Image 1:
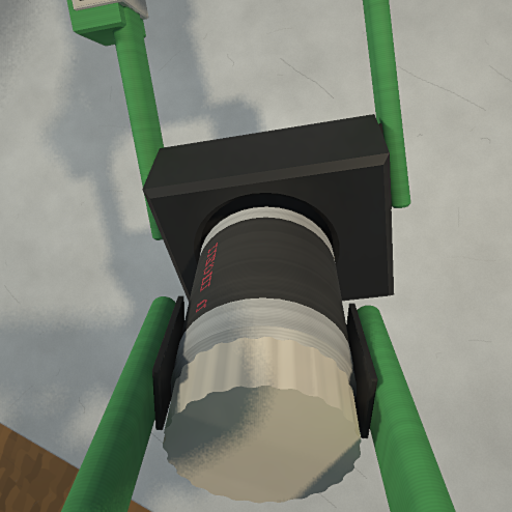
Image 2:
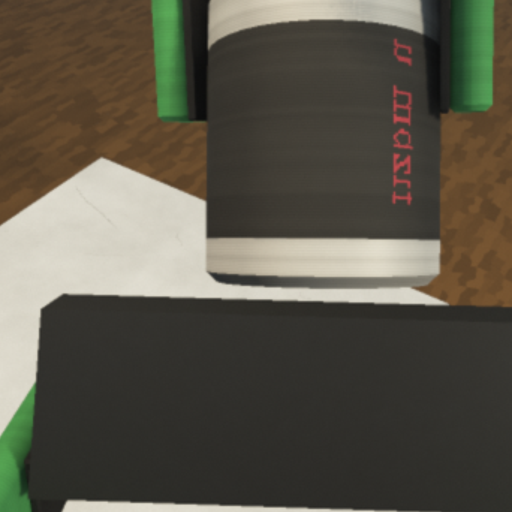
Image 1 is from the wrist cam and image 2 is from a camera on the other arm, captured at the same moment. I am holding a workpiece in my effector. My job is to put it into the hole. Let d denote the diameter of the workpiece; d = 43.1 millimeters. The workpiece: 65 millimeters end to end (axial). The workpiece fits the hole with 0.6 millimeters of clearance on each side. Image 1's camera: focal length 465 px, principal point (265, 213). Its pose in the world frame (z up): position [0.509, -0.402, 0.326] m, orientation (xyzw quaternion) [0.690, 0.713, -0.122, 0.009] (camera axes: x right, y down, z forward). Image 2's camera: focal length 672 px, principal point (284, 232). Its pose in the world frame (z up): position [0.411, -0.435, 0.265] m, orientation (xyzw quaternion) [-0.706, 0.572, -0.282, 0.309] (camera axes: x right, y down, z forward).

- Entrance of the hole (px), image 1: (266, 252)
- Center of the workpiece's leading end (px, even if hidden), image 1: (267, 260)
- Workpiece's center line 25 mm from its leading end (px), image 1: (265, 315)
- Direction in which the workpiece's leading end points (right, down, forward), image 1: [0.02, -0.52, 0.85]
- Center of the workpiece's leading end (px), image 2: (321, 281)
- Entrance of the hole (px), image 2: (322, 302)
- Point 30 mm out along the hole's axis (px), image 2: (325, 144)
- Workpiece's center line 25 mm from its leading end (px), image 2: (322, 148)
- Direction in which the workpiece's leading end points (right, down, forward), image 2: [-0.01, 1.00, -0.02]
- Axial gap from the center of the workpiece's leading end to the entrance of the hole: 4 mm
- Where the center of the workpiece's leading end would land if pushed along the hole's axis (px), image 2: (320, 302)
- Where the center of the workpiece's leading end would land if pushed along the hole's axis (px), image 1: (267, 252)
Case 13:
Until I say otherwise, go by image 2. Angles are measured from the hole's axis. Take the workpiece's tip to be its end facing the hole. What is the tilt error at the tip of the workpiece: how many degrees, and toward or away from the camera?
5.3° away from the camera
